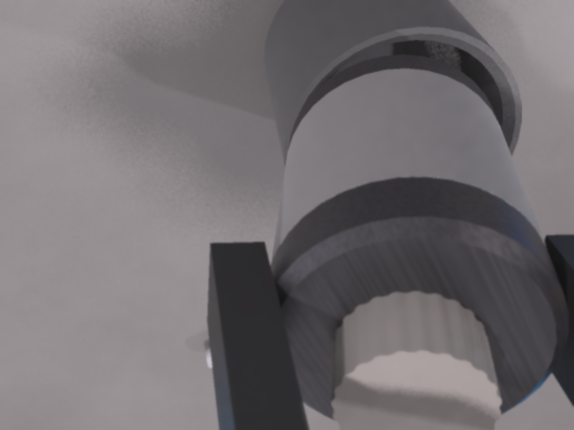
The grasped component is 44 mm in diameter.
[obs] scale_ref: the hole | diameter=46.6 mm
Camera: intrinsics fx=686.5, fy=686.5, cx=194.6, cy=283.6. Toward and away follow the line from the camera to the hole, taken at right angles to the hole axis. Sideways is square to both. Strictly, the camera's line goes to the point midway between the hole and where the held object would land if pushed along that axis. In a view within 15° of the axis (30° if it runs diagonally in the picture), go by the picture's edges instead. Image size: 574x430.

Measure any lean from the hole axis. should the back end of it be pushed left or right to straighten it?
right

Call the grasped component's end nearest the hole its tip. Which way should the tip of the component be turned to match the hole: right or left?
Left

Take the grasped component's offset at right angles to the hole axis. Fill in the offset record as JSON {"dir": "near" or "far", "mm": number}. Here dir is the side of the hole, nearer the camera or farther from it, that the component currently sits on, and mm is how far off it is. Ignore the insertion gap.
{"dir": "near", "mm": 4}

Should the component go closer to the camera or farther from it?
Farther

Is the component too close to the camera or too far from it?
Too close

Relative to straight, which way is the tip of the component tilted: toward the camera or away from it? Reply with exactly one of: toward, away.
away

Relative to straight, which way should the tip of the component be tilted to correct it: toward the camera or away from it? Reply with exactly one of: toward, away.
toward

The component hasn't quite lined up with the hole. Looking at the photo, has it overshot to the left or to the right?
It has overshot to the left.
